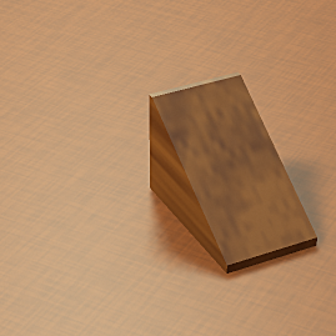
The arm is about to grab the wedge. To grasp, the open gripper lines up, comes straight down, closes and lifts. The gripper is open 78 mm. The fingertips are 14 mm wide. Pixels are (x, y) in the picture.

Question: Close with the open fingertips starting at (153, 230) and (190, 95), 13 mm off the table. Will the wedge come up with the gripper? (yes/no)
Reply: no
